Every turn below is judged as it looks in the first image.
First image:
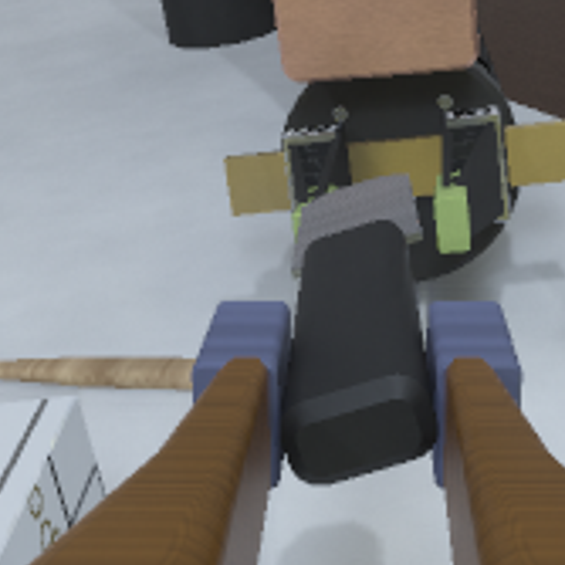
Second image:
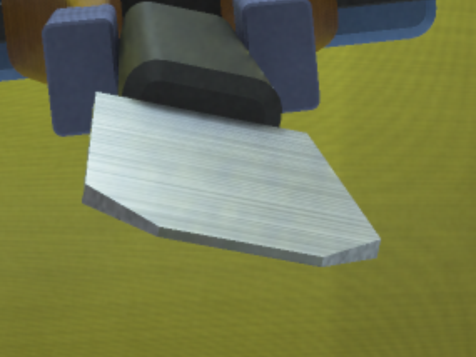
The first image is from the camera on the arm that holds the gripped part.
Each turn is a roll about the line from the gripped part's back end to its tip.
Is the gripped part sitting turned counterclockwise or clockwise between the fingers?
counterclockwise

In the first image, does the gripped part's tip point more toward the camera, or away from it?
away
